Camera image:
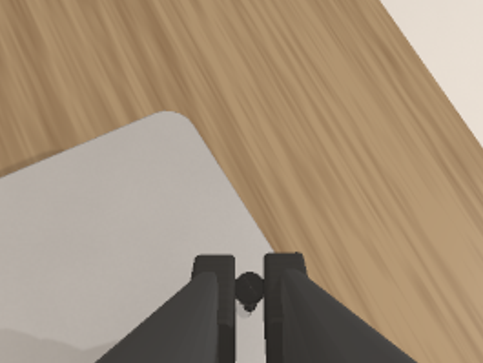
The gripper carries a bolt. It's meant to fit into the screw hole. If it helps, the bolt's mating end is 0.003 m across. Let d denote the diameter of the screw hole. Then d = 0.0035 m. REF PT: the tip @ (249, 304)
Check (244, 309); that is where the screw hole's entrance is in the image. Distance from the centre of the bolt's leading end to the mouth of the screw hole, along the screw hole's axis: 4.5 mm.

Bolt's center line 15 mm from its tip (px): (249, 294)
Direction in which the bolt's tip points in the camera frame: [-0.04, 0.42, 0.91]
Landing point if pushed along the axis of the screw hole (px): (244, 310)
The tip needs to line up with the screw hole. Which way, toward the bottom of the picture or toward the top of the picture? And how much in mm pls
0.1 mm up
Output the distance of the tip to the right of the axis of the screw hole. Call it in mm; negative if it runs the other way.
0.1
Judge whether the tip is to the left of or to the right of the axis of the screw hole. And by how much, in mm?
0.1 mm right
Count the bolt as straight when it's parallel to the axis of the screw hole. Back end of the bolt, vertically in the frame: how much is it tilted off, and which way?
8°, down
